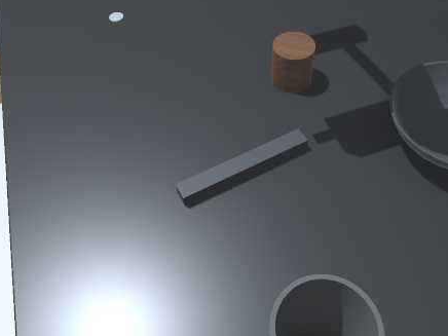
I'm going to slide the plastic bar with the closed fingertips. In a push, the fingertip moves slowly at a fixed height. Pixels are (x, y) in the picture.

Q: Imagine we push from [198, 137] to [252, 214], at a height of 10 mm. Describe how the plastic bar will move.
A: It slides, and turns counterclockwise by about 50° (seen from above).
